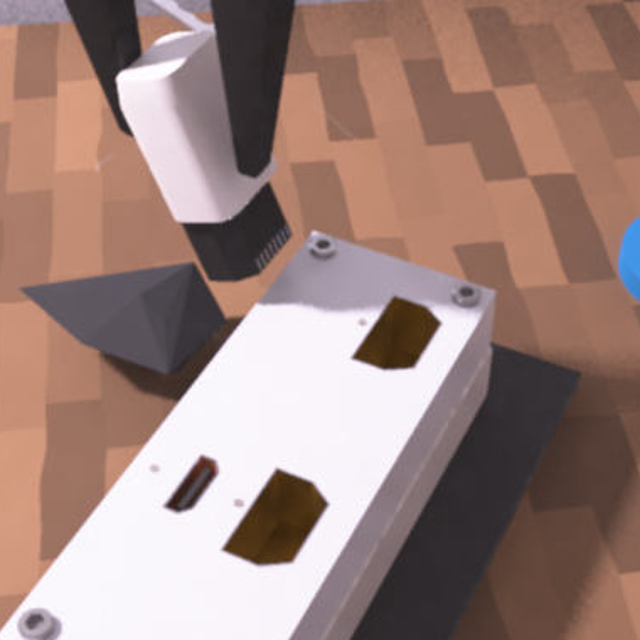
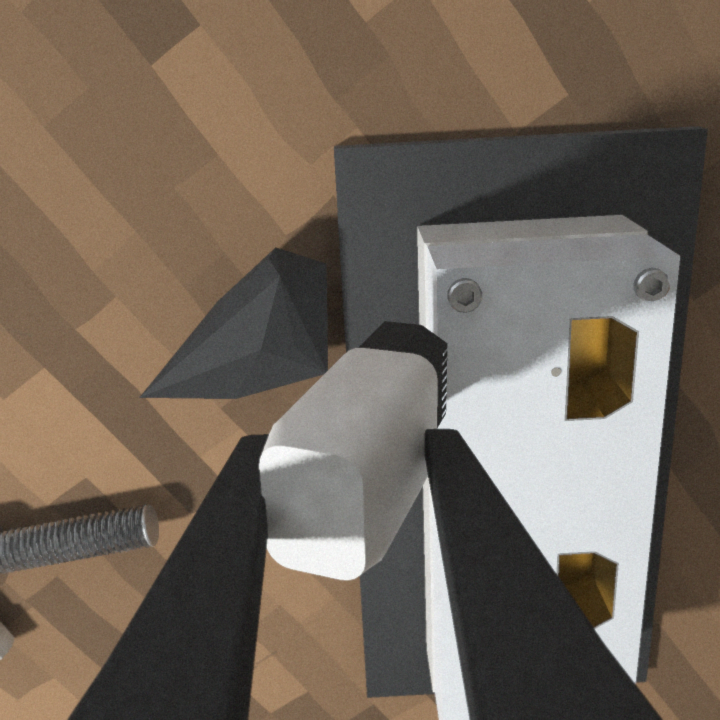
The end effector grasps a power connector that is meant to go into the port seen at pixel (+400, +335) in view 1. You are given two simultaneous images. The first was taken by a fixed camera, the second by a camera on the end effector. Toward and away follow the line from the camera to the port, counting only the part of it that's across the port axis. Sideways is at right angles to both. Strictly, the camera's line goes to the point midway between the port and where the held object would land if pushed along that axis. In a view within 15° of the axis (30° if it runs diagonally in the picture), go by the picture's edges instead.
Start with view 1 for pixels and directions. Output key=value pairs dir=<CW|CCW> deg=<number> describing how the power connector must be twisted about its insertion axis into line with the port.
dir=CCW deg=2
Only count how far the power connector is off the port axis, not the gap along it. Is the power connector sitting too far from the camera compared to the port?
Yes
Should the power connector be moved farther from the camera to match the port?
No
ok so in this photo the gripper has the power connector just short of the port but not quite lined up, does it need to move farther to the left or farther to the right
farther to the right
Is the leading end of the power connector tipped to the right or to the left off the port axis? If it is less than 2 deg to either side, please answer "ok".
right
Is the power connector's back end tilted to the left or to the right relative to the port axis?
left
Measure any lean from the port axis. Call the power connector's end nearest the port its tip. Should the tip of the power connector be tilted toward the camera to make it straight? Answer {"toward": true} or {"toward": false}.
{"toward": false}
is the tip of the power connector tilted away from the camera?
no
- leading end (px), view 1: (255, 254)
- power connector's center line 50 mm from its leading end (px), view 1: (170, 66)
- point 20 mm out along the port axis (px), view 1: (403, 271)
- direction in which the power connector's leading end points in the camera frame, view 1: [0.32, 0.77, 0.55]
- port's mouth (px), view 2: (601, 369)
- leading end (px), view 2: (415, 374)
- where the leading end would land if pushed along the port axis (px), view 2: (413, 363)
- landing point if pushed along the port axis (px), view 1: (256, 273)
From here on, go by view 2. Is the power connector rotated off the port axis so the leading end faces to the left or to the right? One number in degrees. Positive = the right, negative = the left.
19
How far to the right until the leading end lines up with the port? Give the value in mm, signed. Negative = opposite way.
34.1
